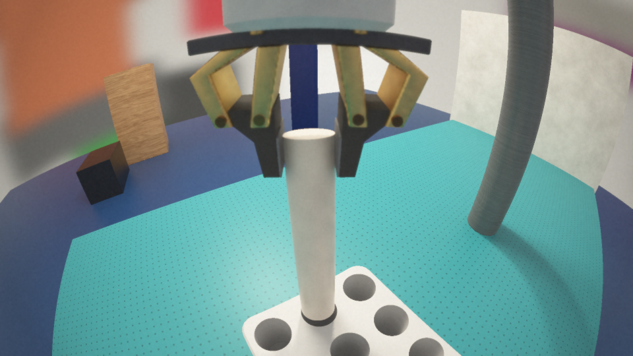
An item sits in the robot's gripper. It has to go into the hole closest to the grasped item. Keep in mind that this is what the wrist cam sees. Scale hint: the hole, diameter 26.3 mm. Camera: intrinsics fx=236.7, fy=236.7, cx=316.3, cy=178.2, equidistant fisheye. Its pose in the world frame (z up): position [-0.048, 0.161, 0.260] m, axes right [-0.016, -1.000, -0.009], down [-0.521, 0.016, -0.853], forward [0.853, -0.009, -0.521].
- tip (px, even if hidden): [318, 308]
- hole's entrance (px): [319, 310]
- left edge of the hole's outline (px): [300, 310]
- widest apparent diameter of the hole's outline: 36 px
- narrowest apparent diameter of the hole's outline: 31 px
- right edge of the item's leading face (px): [332, 307]
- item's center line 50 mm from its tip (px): [315, 258]
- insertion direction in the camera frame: [0.01, 0.85, 0.52]
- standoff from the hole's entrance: 3.2 mm
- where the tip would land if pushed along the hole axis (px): [318, 309]
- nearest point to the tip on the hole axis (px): [319, 308]
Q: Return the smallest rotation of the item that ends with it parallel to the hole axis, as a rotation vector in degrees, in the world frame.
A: [1, -9, 0]
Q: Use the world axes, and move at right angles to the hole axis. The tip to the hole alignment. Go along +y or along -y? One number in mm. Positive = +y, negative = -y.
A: -0.8
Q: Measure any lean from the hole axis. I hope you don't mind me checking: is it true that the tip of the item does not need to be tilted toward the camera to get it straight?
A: Yes
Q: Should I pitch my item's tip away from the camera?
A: Yes.
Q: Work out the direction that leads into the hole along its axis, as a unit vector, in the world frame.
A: [0.00, 0.00, -1.00]
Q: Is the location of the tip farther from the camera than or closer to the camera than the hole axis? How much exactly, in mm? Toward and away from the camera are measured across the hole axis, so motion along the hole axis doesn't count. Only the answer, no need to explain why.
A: farther, 0.7 mm
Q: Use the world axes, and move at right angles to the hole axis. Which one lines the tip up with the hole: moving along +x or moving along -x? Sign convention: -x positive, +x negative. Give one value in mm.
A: 0.7
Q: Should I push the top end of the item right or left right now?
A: Right
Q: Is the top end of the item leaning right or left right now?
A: Left
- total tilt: 8.9°
